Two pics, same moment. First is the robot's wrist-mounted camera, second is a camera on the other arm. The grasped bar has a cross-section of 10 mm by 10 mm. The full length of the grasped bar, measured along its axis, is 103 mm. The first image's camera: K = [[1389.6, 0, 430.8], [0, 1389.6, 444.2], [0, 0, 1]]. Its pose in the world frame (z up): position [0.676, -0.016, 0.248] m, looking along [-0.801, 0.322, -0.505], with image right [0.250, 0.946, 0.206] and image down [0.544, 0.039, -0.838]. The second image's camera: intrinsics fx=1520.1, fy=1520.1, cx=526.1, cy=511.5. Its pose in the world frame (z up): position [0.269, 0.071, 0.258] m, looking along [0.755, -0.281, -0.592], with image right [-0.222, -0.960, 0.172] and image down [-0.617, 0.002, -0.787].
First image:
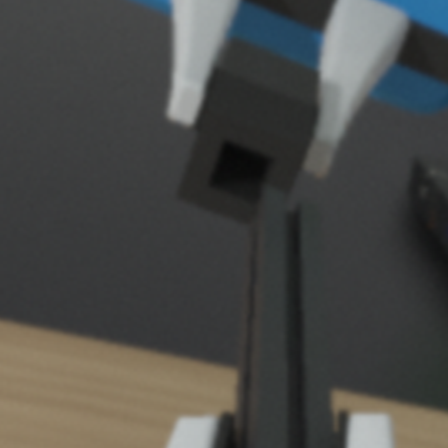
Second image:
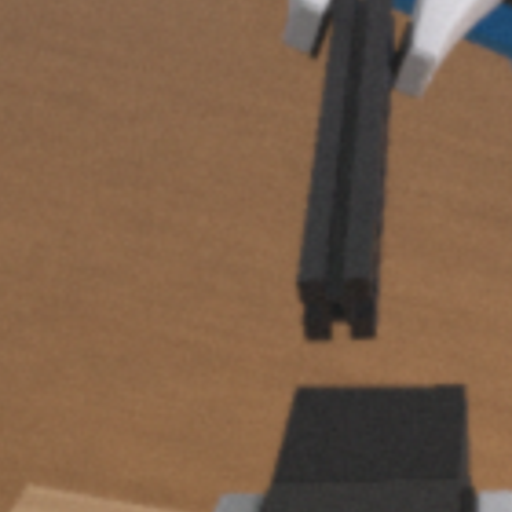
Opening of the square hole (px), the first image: (241, 172)
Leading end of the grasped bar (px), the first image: (282, 220)
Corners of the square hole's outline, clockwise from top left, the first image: (223, 138), (275, 158), (257, 204), (207, 185)
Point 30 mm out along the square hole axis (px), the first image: (223, 238)
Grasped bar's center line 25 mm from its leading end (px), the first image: (282, 272)
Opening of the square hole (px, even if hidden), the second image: (387, 456)
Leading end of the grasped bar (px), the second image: (337, 310)
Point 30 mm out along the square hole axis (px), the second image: (405, 342)
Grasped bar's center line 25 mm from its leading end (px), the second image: (346, 218)
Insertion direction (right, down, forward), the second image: [-0.01, 0.56, -0.83]
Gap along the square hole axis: 27.7 mm
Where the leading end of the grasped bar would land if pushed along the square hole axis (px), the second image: (312, 413)
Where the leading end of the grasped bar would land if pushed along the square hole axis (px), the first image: (294, 160)
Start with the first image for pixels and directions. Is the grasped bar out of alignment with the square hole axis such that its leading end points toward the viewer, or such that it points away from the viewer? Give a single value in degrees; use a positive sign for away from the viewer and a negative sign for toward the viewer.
6
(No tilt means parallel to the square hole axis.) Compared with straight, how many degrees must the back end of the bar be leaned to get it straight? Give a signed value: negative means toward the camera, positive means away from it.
+6°
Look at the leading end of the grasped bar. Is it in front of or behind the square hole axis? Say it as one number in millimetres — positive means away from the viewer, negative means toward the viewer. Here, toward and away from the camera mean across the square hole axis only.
-5.2
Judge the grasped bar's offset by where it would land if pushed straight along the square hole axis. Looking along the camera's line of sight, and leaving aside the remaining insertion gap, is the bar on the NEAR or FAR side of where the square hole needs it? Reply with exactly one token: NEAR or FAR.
NEAR
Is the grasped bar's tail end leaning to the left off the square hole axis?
No
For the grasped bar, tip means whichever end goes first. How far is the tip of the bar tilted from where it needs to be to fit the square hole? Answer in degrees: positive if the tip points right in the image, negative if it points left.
-3°
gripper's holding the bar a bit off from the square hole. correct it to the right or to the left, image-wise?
to the left
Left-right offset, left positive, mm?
-9.5 mm
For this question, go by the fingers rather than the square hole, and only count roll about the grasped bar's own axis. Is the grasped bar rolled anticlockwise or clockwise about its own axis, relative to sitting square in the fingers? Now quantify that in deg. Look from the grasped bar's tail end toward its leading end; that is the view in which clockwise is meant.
25 deg clockwise
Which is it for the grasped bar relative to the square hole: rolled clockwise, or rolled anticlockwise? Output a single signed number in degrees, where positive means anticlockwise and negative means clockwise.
-1
